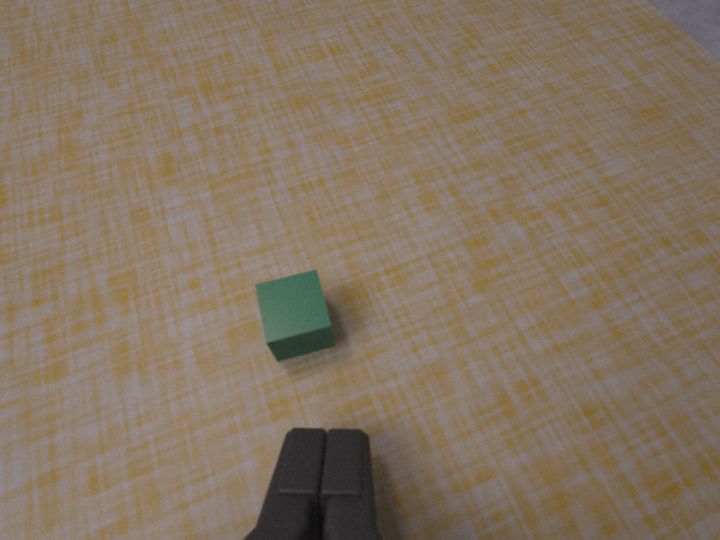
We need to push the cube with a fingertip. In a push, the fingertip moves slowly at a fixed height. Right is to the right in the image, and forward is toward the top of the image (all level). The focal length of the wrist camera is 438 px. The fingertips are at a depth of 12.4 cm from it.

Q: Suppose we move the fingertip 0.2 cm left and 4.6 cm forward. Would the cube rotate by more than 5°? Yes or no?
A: Yes

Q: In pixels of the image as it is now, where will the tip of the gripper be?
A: (325, 306)

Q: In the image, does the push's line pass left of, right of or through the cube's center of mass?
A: Right of it
